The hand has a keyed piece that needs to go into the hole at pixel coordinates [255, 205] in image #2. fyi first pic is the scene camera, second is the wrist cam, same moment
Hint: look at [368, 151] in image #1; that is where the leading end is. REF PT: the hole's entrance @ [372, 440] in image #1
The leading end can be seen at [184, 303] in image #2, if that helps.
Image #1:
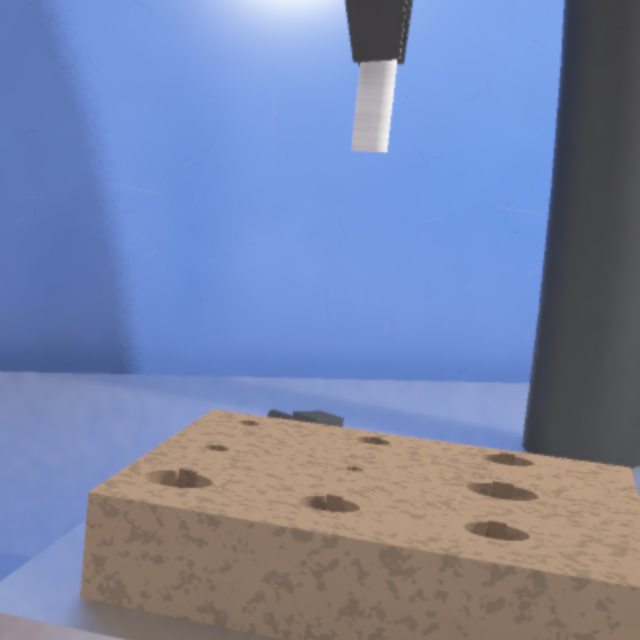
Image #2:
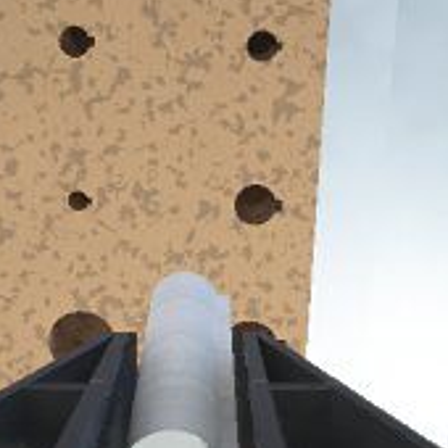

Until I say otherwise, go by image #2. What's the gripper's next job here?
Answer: Shift the keyed piece 14.5 mm right and 8.8 mm toward the bottom of the picture. Then guide it straight in.

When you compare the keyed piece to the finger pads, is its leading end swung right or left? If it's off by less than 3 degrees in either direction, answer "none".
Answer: none

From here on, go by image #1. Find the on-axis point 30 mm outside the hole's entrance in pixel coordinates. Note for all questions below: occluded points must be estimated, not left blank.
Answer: [384, 341]

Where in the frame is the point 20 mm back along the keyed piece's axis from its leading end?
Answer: [376, 78]

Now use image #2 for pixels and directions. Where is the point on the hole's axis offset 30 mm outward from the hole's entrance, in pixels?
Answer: [262, 244]

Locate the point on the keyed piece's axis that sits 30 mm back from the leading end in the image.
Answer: [177, 405]

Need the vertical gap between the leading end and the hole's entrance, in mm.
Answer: 84.5 mm

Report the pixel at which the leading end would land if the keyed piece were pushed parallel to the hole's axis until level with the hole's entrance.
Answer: [194, 168]

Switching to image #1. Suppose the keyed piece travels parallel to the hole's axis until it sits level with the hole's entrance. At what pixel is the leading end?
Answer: [336, 445]
